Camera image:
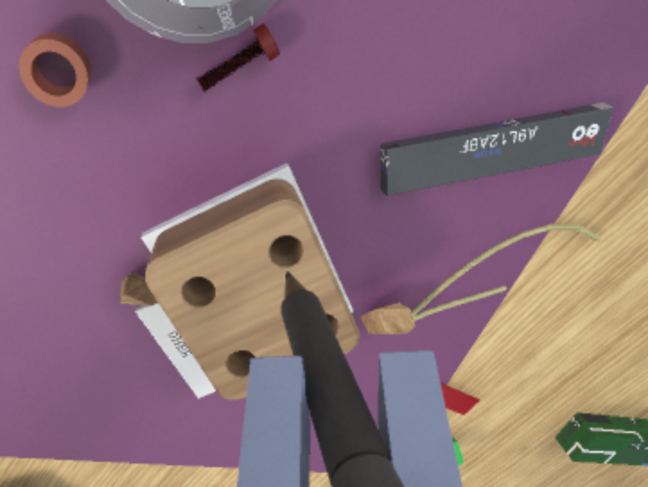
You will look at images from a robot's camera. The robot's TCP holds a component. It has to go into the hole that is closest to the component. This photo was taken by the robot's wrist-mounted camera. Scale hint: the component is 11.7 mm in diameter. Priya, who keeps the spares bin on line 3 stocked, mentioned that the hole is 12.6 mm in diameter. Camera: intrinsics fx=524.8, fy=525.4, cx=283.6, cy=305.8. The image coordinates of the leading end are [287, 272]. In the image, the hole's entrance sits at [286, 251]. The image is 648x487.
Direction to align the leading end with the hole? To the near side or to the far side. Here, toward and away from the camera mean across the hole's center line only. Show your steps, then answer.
Leading end at [287, 272], hole at [286, 251]
Gap along the axis ≈ 22.9 mm
Pushed straight in, it lands at [280, 248]
Its miss has a component of 5.1 px to the near side
Scale that way ≈ 2.52 px/mm
Offset = 5.1 / 2.52 = 2.0 mm
Answer: far side
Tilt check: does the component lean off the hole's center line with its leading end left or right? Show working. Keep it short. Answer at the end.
Leading end at [287, 272]
50 mm back along its center line: [316, 351]
If it were straight, that would be at [310, 353]
The difference has a component of 6.4 px right
At about 4.04 px/mm, that's 6.4 / 4.04 = 1.6 mm
Its tail end leans asin(1.6 / 50) = 2° that way, so its leading end points left
Answer: left
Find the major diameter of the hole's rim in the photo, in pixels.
34 px
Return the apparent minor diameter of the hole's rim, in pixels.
31 px
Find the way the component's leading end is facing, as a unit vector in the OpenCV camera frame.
[-0.14, -0.44, 0.89]
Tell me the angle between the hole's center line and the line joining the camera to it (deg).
22°
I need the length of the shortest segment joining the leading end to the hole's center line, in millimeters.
2.6 mm
